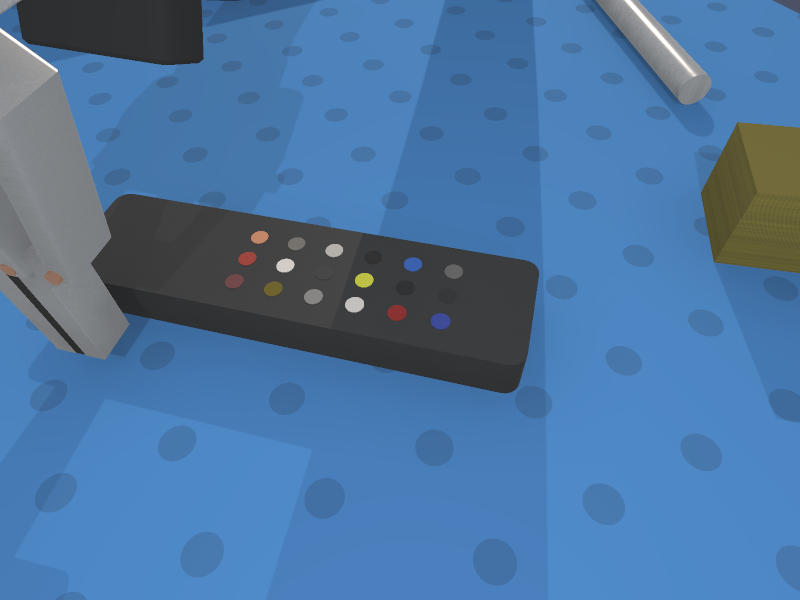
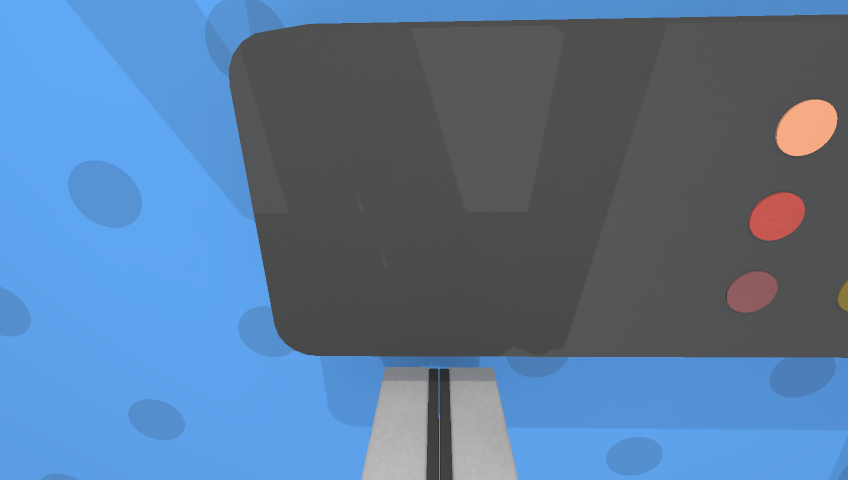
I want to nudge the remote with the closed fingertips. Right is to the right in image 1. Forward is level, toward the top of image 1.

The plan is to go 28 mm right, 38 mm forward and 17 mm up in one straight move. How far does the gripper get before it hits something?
About 12 mm
